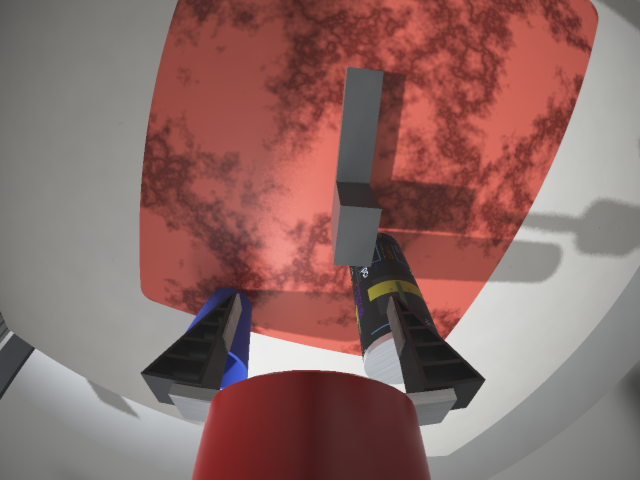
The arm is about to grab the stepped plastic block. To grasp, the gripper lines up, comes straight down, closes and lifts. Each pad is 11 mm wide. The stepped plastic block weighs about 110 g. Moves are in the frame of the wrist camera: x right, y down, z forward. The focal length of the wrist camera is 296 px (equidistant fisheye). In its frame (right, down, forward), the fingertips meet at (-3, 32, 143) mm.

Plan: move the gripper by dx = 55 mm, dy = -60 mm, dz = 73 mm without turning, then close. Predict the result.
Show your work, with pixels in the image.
Open fingertips: (341, 200) and (435, 204)
Their height above the table: 45 mm
Way in: a finger hits the stepped plastic block at (343, 205).
Answer: A finger hits the stepped plastic block on the way in.
